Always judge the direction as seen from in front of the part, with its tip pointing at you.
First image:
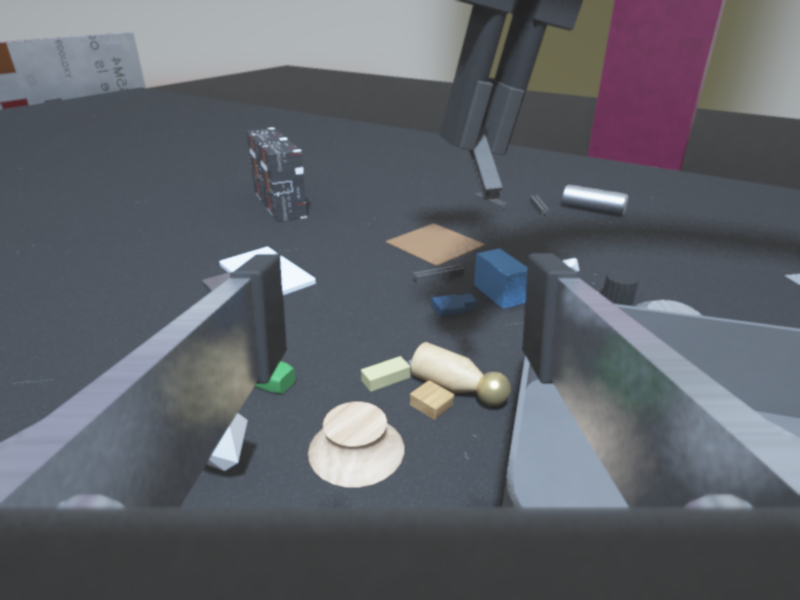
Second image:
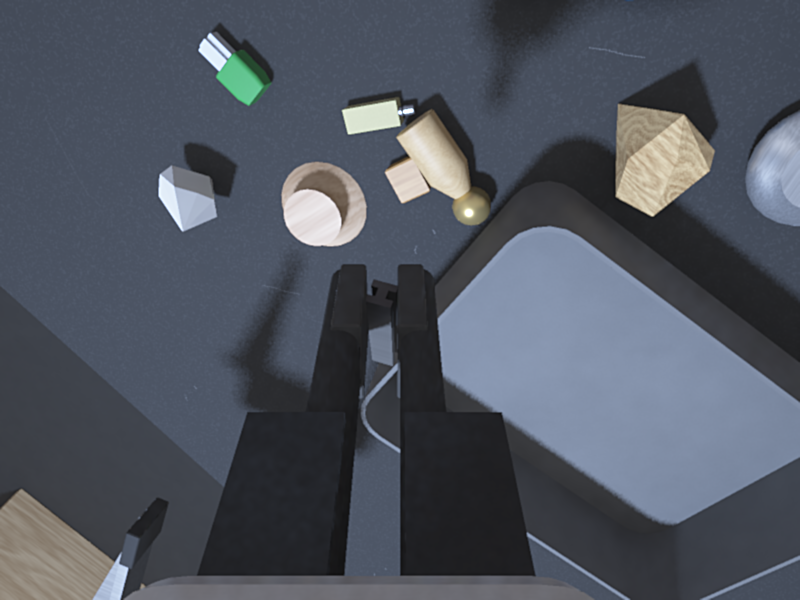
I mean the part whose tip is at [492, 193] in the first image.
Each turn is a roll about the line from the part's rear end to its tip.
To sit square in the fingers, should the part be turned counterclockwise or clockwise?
clockwise

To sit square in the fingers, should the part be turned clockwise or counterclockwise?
clockwise
